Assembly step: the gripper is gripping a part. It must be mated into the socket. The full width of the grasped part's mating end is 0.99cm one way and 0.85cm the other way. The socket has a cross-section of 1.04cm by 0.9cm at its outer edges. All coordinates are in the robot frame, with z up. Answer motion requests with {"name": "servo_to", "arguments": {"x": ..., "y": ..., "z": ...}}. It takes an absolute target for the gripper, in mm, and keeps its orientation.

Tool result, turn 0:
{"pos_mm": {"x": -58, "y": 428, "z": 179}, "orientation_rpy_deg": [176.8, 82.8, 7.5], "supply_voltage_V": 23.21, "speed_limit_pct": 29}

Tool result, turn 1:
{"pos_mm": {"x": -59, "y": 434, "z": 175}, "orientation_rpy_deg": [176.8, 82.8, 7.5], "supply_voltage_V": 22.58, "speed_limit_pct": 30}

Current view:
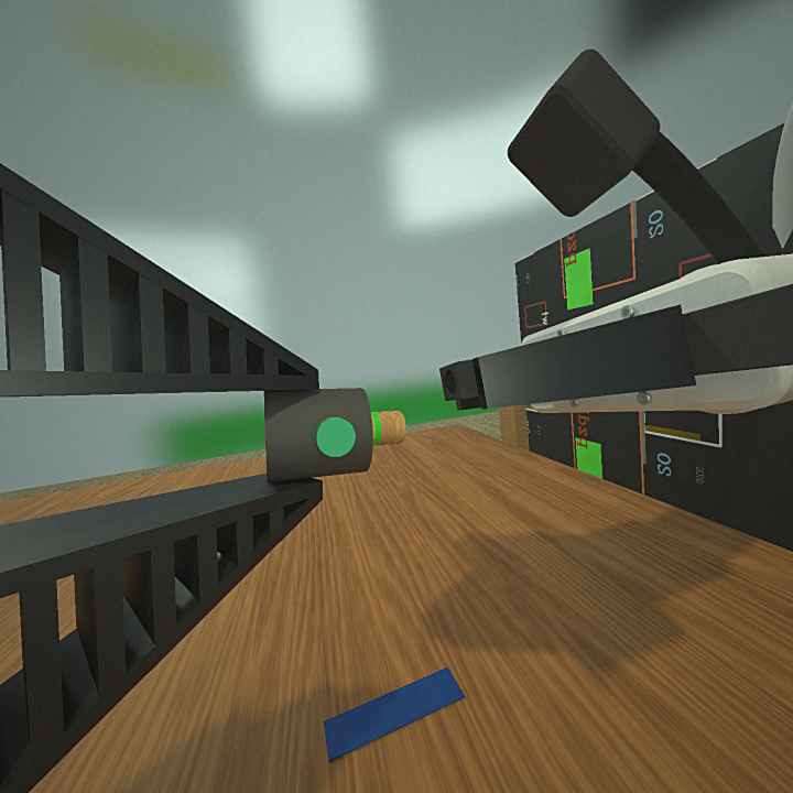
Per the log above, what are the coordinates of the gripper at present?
{"x": -59, "y": 434, "z": 175}
